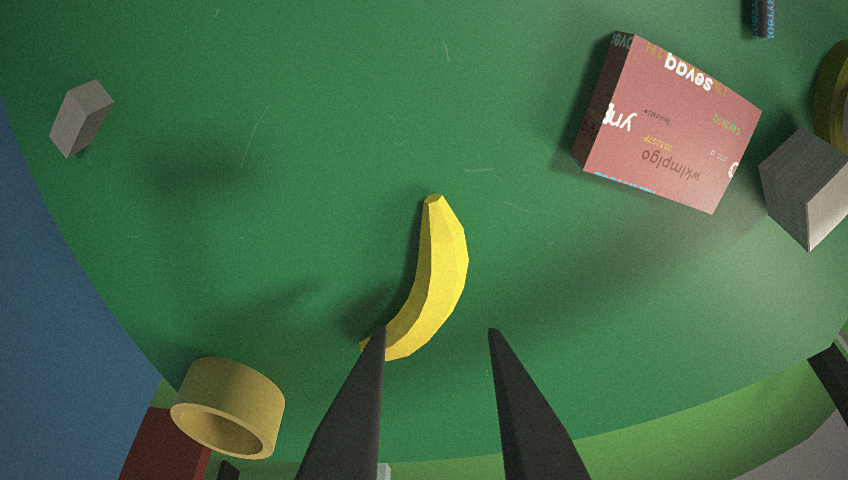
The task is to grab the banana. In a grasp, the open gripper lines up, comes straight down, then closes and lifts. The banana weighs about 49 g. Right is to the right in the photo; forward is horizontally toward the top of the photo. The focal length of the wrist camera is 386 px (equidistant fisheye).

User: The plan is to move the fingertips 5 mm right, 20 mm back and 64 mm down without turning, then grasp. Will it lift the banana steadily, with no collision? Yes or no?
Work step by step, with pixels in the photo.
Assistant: Open fingertips: [405, 270] and [478, 271]
Their height above the table: 8 mm
Way in: clear.
The fingers overlap it by 16 mm from their tips.
Width at the pads: 27 mm
Once gripped, the pads press on it about 5° from head-on.
Weight: about 49 g
Center of mass: [421, 301], 23 mm horizontally from the middle of where it's gripped
The pads can hold that.
Answer: Yes

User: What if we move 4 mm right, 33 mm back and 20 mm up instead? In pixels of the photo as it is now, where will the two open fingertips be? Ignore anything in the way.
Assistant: [397, 414] and [492, 413]

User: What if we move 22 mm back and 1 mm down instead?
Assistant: [390, 361] and [482, 362]

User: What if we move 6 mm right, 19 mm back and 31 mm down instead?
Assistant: [406, 310] and [488, 311]

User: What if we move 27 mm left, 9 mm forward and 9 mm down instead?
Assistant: [322, 297] and [421, 301]
